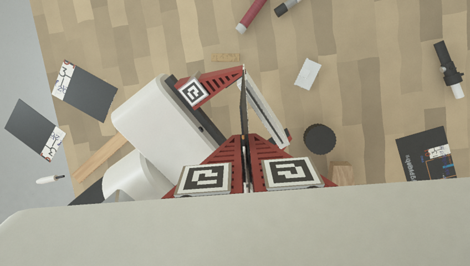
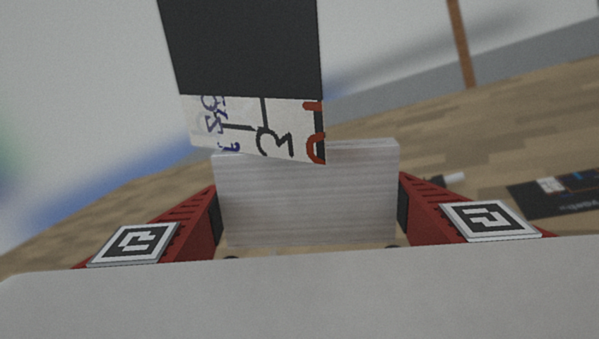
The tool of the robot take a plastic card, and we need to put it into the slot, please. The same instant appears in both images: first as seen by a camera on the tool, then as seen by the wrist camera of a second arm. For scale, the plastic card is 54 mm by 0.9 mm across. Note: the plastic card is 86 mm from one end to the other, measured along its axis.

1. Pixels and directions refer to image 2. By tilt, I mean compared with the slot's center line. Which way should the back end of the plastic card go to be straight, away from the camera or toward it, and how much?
Away from the camera, 2.3 degrees.

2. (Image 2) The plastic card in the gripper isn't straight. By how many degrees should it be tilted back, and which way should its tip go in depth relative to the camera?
2.3°, tip toward the camera

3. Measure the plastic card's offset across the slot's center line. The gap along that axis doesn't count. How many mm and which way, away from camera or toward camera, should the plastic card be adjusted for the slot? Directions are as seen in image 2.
3 mm away from the camera.

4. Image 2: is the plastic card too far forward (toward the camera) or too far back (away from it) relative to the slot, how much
too far forward, 3 mm

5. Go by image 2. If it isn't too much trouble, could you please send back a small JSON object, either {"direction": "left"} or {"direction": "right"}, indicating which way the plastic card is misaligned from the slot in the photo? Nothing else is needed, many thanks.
{"direction": "left"}

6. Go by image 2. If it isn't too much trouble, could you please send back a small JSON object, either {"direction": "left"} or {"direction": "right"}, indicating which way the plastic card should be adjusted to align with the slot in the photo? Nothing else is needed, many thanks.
{"direction": "right"}

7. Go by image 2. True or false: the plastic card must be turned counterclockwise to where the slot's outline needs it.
True

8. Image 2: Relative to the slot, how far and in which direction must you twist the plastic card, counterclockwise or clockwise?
Twist it 28.9° counterclockwise.

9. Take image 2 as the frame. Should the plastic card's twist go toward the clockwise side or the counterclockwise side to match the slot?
counterclockwise
